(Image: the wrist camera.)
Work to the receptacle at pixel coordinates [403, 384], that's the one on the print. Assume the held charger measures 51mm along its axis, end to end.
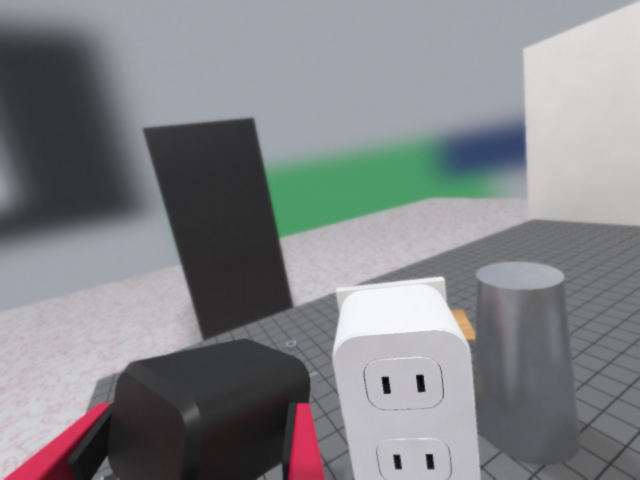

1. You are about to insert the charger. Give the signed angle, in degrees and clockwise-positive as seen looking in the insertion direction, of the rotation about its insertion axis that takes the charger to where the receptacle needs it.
-10.3°
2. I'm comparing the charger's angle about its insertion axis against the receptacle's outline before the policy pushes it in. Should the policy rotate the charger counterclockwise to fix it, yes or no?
Yes.
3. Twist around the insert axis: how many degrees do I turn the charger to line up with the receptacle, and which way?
10.3°, counterclockwise
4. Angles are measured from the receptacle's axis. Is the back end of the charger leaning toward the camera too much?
Yes
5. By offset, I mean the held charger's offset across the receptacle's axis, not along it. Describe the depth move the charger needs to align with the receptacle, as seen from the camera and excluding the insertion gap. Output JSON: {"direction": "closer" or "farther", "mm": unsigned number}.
{"direction": "farther", "mm": 11}
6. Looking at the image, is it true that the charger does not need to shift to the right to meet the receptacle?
No
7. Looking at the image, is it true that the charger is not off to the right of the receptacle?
Yes
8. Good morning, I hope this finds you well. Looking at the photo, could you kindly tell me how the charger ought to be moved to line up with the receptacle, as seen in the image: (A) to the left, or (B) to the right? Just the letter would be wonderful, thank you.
B
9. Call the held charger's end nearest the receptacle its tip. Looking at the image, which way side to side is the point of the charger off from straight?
Right
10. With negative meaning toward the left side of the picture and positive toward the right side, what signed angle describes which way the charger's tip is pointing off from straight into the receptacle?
+27.2°
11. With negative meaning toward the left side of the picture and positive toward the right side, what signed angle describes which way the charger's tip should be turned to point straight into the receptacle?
-27.2°
